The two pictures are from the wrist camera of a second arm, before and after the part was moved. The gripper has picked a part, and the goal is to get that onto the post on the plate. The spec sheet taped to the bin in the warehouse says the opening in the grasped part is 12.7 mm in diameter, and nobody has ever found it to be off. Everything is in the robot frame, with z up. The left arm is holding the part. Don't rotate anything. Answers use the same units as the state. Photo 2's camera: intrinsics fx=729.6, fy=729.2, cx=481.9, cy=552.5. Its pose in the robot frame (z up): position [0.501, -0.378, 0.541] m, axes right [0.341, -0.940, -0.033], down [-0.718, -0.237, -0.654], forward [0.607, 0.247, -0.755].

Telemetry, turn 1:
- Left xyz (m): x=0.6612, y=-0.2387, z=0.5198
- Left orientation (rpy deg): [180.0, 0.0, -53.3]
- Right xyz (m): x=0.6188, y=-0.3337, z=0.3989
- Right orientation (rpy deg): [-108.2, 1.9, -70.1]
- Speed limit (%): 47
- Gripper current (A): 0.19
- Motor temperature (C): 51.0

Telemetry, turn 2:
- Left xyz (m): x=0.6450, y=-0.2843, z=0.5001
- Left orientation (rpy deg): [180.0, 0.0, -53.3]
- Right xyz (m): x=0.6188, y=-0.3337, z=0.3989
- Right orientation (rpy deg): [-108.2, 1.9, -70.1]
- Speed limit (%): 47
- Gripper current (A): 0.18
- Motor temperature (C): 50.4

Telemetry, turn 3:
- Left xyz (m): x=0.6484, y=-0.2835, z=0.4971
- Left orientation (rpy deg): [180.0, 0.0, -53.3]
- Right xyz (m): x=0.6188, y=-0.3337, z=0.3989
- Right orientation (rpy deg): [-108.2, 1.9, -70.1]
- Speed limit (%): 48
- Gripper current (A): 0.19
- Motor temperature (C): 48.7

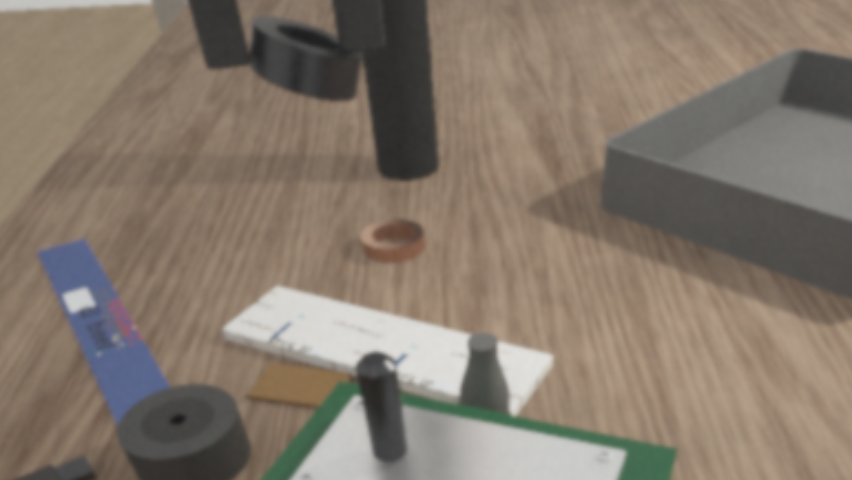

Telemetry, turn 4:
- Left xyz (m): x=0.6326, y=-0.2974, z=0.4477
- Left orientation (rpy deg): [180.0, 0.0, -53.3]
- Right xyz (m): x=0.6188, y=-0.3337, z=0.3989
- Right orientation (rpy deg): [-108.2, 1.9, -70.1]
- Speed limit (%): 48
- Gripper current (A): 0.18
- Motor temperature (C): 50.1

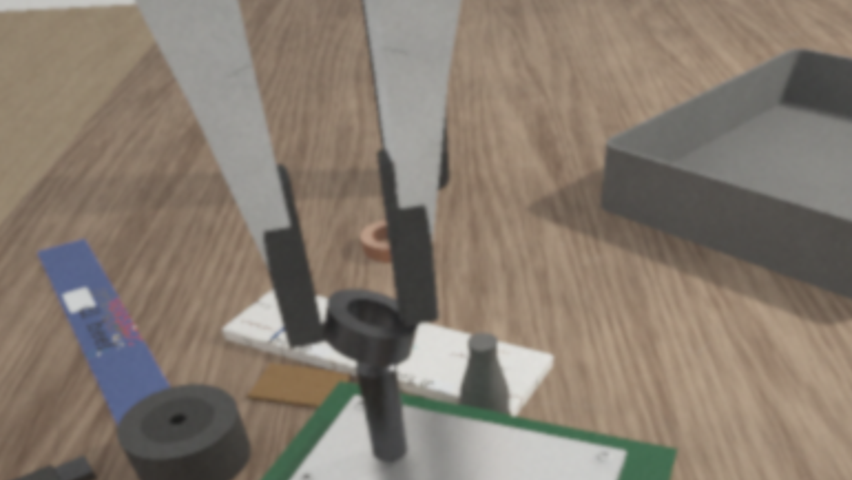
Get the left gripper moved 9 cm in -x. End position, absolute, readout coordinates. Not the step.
x=0.5426, y=-0.2974, z=0.4477
